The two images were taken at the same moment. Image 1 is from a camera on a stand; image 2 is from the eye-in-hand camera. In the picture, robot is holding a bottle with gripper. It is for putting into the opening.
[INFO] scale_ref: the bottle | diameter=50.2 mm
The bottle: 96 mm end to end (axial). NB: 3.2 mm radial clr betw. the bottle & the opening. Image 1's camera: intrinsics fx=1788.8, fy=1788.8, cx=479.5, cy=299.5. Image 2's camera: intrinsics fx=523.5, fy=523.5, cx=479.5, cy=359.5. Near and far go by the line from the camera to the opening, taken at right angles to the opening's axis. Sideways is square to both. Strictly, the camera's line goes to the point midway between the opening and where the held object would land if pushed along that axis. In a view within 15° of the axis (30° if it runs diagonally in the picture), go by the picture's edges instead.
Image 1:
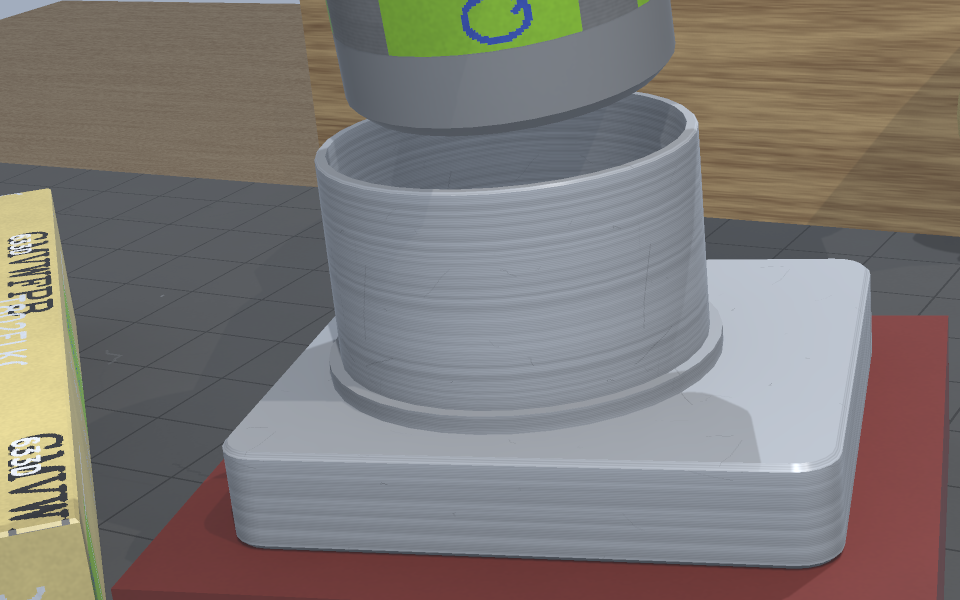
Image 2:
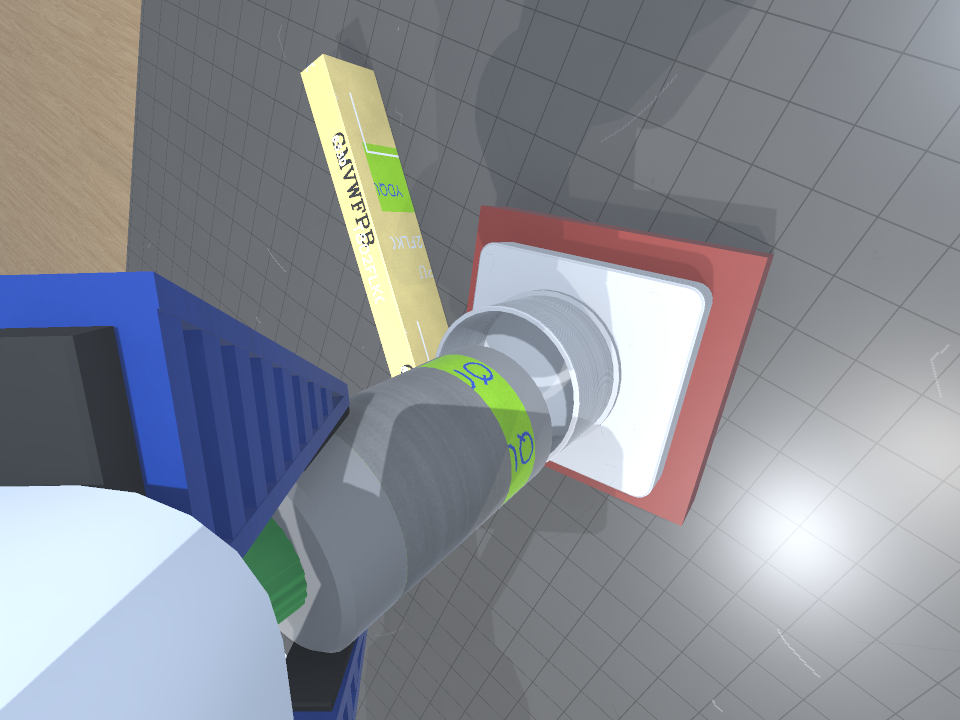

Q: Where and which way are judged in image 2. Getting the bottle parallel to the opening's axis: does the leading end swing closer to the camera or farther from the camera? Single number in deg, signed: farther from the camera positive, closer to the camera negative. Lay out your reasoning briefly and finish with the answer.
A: Leading end at [489, 414]
50 mm back along its center line: [382, 484]
If it were straight, that would be at [389, 470]
The difference has a component of 12.5 px farther from the camera
At about 2.5 px/mm, that's 12.5 / 2.5 = 5.0 mm
Its tail end leans asin(5.0 / 50) = 6° that way, so its leading end points closer to the camera
=> 6

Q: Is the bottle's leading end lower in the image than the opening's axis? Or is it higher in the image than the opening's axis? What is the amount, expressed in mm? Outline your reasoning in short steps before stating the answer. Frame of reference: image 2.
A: Leading end at [489, 414], opening at [499, 390]
Gap along the axis ≈ 10.2 mm
Pushed straight in, it lands at [505, 406]
Its miss has a component of 16.8 px down in the image
Scale that way ≈ 2.82 px/mm
Offset = 16.8 / 2.82 = 6.0 mm
=> Lower, 6.0 mm
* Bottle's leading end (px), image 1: [511, 78]
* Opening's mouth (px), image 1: [505, 134]
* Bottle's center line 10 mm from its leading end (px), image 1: [501, 15]
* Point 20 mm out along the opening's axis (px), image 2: [467, 405]
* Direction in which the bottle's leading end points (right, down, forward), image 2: [0.59, -0.29, 0.75]
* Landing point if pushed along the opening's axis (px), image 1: [517, 143]

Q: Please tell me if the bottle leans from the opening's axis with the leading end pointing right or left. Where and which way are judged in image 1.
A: Right

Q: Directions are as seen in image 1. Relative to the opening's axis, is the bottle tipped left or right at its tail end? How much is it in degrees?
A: Left, 4 degrees
